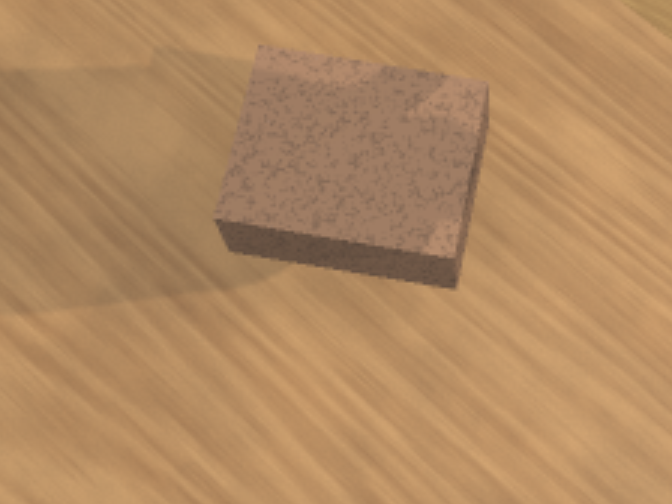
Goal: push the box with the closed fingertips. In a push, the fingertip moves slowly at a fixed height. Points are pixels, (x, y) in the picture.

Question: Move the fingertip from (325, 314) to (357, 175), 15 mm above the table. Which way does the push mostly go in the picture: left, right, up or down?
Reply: up

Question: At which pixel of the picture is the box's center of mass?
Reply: (358, 167)

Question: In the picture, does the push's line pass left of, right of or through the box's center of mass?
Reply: Through it

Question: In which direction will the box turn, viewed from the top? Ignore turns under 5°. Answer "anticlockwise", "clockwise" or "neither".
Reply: neither
